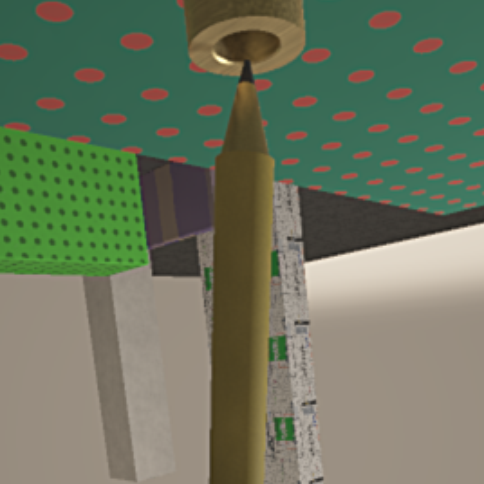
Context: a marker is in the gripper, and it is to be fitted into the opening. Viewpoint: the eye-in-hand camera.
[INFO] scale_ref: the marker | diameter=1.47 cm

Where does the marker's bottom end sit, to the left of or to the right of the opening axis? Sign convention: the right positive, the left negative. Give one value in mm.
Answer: -0.3
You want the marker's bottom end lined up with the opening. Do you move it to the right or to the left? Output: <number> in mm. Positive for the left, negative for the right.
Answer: -0.3
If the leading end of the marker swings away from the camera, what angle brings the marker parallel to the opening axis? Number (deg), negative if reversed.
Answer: 0
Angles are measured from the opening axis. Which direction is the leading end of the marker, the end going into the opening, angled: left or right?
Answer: right
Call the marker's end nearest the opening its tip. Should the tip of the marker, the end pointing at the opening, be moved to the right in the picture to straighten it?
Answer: No
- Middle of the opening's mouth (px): (247, 48)
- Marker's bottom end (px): (247, 60)
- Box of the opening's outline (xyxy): [214, 31, 279, 64]
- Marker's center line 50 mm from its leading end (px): (241, 273)
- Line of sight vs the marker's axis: 67°
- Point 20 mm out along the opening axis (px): (255, 136)
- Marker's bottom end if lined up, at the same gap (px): (248, 58)
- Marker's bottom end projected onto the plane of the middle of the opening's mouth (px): (246, 51)
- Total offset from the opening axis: 1.2 mm
